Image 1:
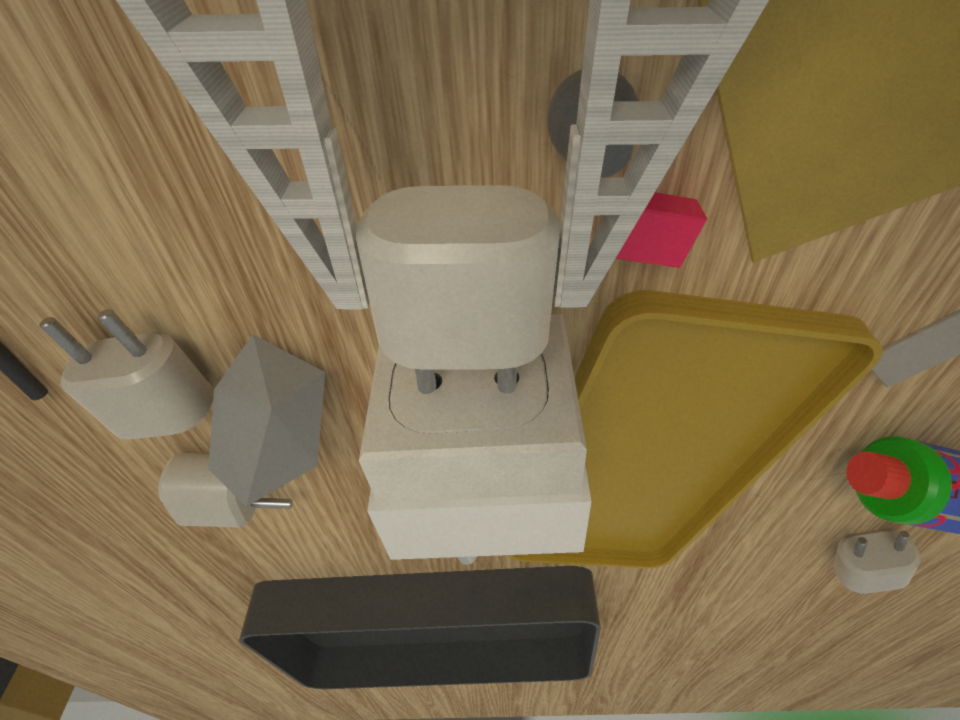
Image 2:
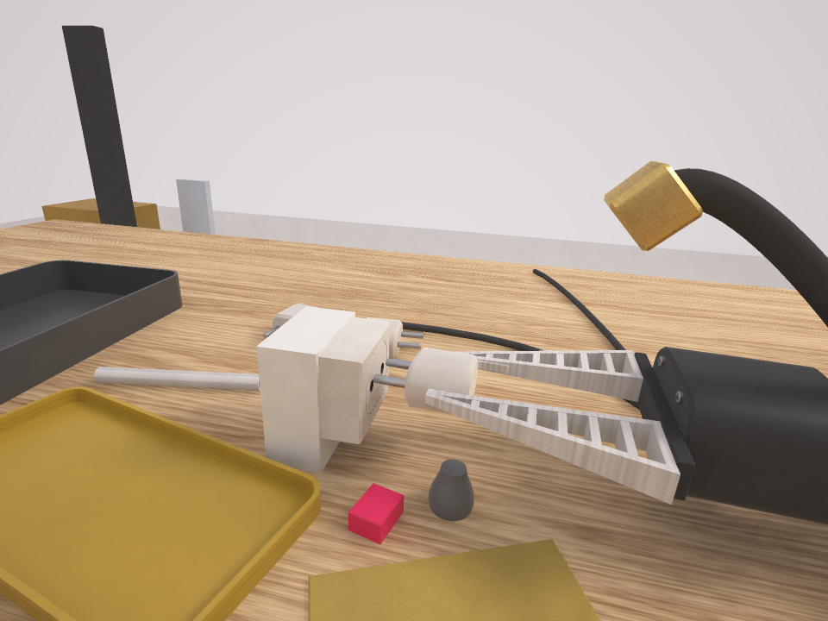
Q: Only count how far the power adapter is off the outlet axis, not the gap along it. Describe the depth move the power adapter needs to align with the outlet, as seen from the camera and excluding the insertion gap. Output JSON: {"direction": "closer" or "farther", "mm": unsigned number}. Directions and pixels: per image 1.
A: {"direction": "farther", "mm": 4}
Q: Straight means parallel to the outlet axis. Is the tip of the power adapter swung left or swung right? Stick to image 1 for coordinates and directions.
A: It's swung left.
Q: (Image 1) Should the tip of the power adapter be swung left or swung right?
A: It should be swung right.
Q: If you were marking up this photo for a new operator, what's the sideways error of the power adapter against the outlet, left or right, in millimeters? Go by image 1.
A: Left, 1 mm
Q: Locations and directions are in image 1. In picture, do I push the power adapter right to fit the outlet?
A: Yes
